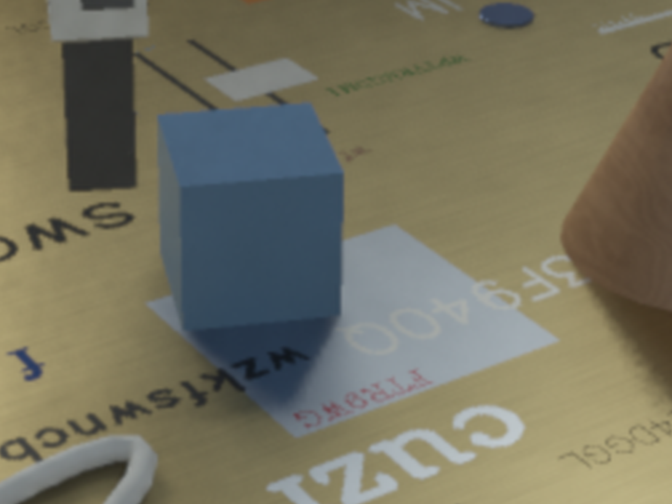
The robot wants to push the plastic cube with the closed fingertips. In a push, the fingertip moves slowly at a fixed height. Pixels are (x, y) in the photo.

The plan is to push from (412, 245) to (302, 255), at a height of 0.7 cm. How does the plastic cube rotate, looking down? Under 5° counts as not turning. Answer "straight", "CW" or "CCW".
straight

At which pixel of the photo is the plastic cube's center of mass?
(248, 213)

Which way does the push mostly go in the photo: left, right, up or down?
left
